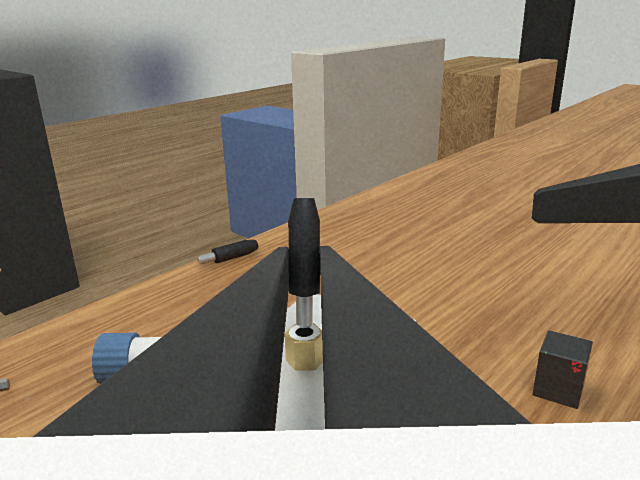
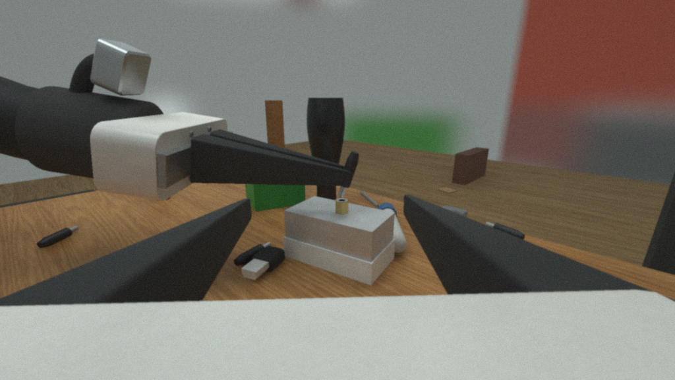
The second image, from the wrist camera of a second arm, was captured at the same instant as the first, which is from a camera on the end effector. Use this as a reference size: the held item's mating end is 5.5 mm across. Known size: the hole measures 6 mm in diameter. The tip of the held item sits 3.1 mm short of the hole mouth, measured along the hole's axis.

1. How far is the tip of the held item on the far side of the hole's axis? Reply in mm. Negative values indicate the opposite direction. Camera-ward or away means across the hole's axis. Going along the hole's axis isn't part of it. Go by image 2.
-0.2

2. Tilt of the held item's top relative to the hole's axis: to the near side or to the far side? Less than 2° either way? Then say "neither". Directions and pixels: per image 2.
neither

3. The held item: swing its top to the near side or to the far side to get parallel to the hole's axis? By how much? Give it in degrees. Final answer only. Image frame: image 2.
Far side, 1°
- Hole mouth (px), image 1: (304, 331)
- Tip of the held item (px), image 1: (304, 326)
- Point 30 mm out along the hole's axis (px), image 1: (301, 248)
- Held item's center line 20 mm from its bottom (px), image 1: (304, 264)
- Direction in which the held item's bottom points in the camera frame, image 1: [0.00, 0.99, 0.11]
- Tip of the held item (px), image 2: (340, 196)
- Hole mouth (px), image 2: (341, 200)
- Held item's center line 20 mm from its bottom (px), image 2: (347, 175)
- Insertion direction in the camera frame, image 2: [0.00, 0.95, 0.31]
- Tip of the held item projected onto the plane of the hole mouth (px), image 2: (340, 200)
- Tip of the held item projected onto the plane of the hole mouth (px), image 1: (304, 334)
